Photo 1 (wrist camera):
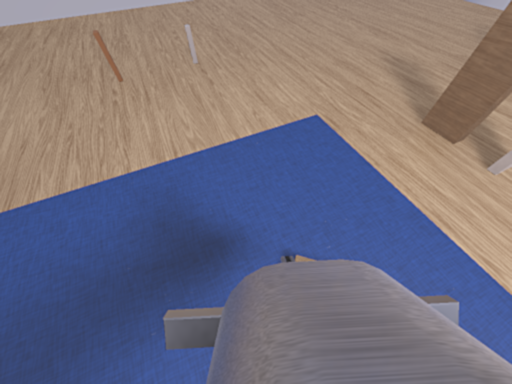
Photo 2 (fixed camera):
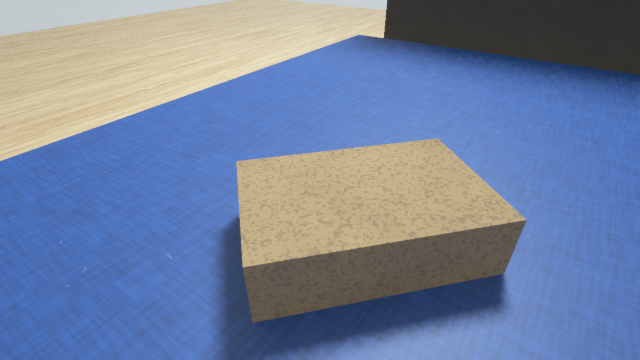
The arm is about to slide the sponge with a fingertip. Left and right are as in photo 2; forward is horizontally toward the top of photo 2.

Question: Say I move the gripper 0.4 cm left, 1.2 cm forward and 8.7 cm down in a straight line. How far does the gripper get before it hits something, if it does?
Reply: All the way
